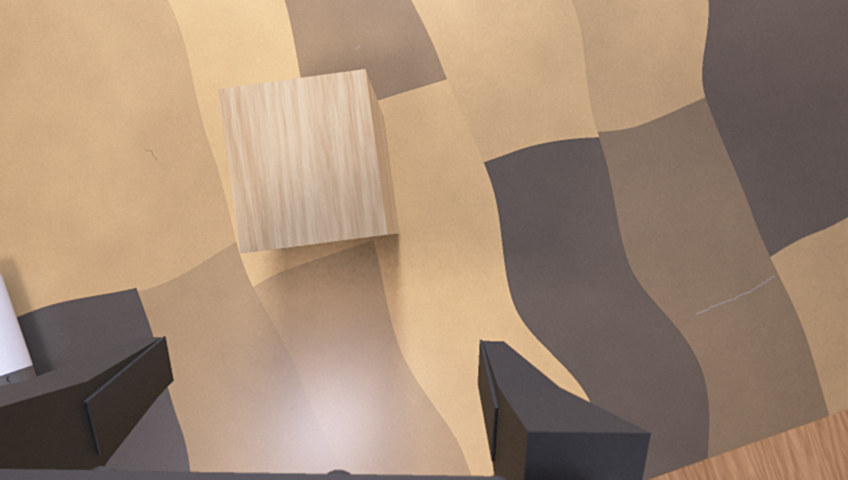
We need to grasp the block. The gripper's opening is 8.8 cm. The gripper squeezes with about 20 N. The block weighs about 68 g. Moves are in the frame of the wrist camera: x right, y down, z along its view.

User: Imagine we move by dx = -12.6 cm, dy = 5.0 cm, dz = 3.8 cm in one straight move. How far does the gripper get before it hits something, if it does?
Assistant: All the way

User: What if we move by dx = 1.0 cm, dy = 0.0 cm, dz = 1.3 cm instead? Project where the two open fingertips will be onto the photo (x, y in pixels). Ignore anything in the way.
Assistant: (225, 347) and (504, 350)
